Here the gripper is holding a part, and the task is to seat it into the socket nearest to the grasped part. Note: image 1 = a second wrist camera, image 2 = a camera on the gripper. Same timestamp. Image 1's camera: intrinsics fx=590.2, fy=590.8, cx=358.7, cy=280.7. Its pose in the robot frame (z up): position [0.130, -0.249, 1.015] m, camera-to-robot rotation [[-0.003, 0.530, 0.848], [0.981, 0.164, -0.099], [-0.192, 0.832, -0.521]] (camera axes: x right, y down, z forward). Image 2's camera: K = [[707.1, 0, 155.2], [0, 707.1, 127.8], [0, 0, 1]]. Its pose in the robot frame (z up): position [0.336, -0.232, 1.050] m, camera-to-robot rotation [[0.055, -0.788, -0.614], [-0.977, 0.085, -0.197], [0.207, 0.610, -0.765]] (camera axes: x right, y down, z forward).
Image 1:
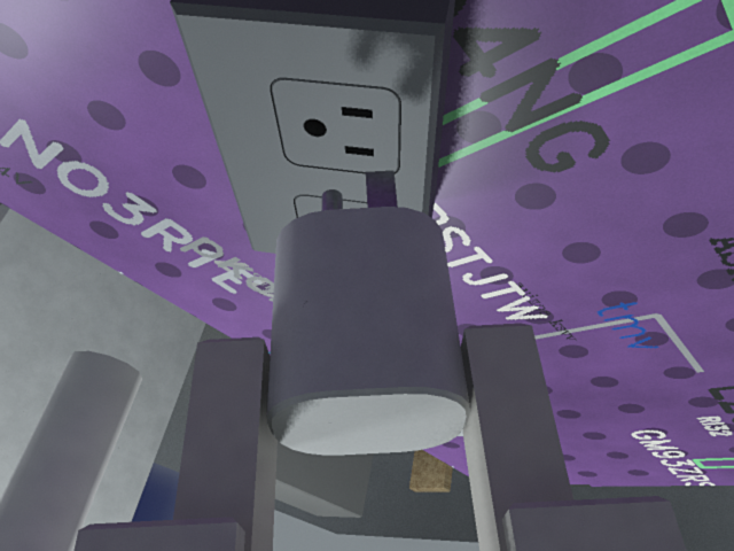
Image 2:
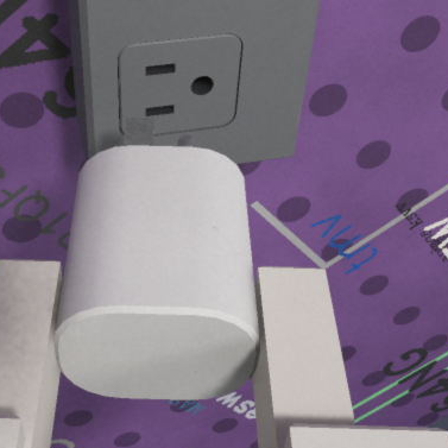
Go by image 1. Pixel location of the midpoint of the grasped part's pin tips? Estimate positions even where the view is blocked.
(357, 193)
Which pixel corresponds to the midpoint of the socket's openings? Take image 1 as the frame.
(337, 130)
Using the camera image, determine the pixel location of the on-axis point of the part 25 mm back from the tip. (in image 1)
(362, 282)
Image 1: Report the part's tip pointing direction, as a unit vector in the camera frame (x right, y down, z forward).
[-0.04, -0.82, 0.58]
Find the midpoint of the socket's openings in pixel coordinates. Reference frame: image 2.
(179, 88)
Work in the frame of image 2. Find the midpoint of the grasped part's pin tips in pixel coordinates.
(162, 140)
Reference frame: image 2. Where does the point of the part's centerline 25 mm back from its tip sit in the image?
(160, 222)
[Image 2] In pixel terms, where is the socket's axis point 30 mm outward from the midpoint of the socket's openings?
(211, 165)
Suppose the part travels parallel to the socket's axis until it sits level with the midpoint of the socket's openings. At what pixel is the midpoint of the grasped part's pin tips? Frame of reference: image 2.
(145, 92)
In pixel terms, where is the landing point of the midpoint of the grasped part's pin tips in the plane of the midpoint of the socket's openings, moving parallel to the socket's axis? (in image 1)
(372, 134)
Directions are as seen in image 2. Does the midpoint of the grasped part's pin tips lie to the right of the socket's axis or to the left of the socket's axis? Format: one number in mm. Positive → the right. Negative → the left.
-8
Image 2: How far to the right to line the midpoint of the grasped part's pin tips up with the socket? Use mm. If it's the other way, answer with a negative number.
8
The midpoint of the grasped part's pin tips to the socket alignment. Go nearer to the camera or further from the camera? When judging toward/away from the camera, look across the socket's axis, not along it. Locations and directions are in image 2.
Further
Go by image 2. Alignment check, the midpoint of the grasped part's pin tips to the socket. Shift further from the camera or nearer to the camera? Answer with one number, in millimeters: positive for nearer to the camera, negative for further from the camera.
-3
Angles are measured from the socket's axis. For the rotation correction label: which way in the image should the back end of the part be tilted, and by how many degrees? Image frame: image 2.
Right, 13°
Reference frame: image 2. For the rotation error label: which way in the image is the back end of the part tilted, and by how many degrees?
Left, 13°
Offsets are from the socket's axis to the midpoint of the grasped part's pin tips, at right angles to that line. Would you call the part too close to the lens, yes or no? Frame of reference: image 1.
Yes
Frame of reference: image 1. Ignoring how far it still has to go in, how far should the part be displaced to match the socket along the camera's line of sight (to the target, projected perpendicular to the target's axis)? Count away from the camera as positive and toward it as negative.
+2 mm
